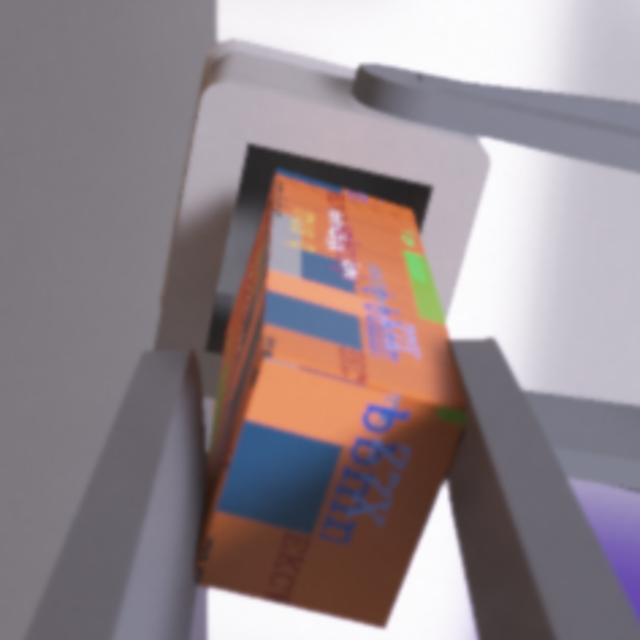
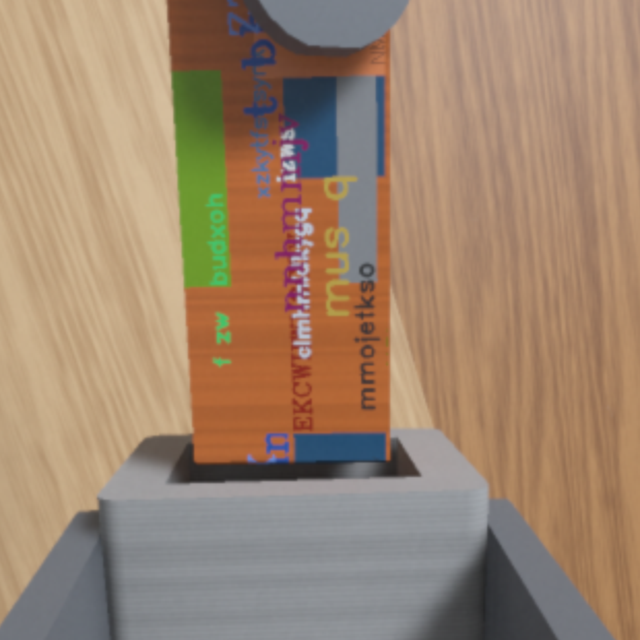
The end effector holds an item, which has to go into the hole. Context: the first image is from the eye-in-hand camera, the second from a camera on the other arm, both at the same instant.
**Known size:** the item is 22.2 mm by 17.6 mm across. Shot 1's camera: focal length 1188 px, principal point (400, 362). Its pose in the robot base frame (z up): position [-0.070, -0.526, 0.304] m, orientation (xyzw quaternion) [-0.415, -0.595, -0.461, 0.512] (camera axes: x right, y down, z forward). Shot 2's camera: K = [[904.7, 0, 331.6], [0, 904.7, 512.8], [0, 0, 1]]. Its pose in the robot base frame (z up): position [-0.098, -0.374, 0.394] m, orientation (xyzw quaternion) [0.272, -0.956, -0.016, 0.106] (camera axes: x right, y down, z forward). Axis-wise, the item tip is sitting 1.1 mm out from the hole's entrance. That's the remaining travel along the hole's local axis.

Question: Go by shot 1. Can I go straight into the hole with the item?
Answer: Not yet. Turn the item 5 deg counterclockwise, as seen from its back end. Then push it straight in.
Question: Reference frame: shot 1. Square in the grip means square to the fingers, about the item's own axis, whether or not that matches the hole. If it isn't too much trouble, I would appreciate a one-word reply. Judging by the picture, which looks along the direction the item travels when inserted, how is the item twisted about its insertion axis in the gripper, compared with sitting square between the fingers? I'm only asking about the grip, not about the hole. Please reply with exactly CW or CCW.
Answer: CW
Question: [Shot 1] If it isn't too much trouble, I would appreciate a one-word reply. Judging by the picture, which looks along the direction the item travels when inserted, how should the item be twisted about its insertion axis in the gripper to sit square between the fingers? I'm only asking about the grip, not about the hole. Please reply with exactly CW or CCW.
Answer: CCW
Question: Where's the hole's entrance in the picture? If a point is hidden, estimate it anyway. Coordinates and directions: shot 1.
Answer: (316, 270)
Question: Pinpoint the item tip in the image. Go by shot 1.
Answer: (318, 269)
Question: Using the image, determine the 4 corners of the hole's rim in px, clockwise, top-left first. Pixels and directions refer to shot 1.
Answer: (247, 142), (433, 185), (380, 386), (204, 351)
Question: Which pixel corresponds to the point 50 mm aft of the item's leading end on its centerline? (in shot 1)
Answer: (325, 446)
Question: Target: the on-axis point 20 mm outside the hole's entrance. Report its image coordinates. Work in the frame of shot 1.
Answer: (319, 325)
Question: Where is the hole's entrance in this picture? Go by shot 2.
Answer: (293, 458)
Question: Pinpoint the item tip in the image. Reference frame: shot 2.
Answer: (297, 448)
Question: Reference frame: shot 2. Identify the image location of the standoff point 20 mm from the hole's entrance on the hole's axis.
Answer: (288, 290)
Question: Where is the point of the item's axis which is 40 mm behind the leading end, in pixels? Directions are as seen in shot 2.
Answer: (287, 93)
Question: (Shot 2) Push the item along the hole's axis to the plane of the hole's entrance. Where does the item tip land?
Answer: (298, 458)
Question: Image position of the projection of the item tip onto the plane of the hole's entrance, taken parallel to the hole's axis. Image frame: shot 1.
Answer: (318, 266)
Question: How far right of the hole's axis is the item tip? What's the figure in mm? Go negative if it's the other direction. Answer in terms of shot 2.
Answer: +1
